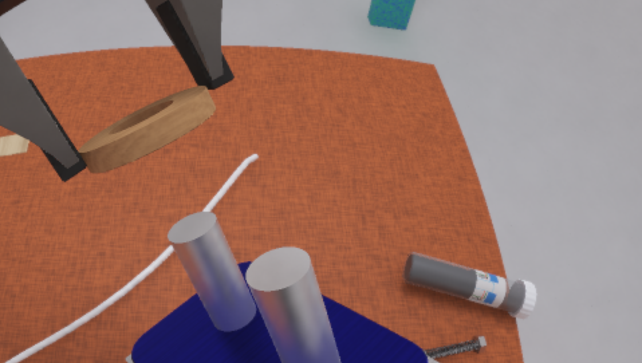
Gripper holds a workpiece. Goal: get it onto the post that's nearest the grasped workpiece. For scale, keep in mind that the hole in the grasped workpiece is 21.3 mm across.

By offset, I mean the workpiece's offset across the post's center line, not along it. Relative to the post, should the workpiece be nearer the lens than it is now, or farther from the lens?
Farther
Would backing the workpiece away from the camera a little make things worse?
No
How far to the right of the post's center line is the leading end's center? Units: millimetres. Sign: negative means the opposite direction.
1.2
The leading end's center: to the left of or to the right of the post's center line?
Right
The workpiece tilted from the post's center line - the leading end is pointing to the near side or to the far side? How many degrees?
Near side, 5 degrees
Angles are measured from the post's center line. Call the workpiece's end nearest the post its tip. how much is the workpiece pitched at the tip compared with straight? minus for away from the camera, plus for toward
+5°
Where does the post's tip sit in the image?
(191, 226)
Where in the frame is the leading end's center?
(151, 137)
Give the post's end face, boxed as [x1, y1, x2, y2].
[167, 211, 216, 243]
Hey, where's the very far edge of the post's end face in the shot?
(186, 216)
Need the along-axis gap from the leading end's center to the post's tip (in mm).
35.7 mm
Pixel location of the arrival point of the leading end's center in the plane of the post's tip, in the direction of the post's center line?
(198, 231)
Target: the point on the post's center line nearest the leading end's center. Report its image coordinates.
(146, 135)
